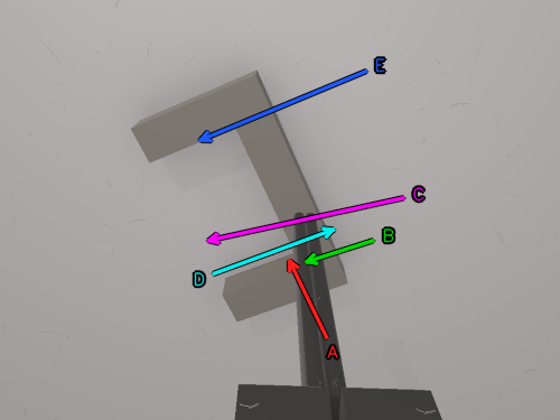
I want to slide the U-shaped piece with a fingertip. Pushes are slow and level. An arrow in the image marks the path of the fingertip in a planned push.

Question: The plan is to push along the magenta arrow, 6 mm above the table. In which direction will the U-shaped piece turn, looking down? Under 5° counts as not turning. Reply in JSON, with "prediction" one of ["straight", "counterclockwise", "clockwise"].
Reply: {"prediction": "clockwise"}
